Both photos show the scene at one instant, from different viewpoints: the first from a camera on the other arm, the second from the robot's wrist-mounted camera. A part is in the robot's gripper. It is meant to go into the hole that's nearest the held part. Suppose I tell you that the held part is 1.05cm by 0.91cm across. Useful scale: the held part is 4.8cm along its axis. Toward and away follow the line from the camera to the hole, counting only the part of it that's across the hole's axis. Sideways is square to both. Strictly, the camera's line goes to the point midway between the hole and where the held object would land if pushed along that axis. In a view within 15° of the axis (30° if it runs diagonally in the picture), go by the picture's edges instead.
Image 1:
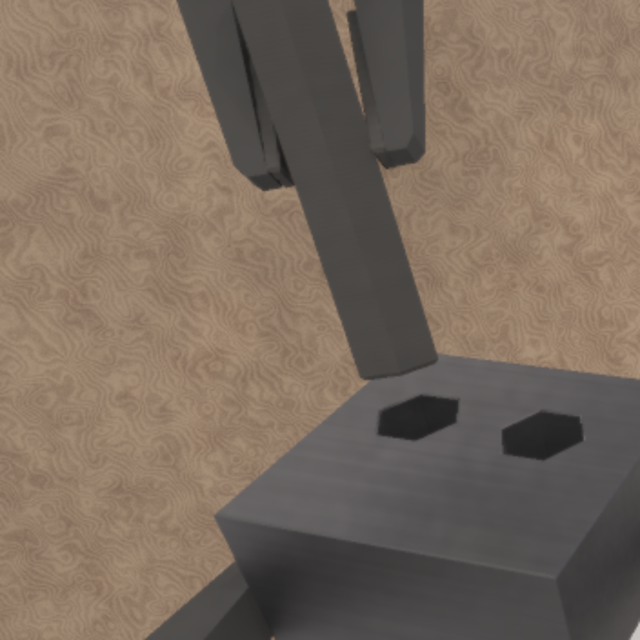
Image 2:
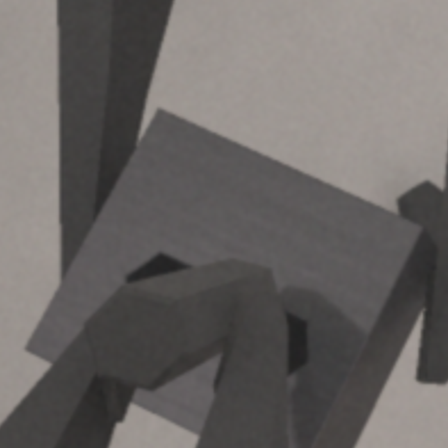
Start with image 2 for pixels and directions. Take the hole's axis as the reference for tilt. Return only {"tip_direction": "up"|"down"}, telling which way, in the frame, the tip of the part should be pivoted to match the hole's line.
{"tip_direction": "down"}
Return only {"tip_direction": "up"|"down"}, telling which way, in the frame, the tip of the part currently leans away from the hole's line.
{"tip_direction": "up"}
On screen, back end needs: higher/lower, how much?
Higher, 17°
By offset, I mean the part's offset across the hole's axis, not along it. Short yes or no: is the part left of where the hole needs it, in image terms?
Yes
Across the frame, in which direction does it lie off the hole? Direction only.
left
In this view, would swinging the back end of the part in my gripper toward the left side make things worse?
No
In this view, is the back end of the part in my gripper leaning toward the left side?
No
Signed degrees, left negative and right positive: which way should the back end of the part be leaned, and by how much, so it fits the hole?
-5°
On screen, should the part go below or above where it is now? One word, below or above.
below
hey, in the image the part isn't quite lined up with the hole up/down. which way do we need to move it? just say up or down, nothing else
down
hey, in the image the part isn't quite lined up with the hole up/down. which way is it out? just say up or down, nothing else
up
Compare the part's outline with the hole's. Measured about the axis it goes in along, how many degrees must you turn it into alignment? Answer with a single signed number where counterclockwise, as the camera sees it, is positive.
-10 degrees
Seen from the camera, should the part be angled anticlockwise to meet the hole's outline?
No
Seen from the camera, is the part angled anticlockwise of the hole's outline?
Yes
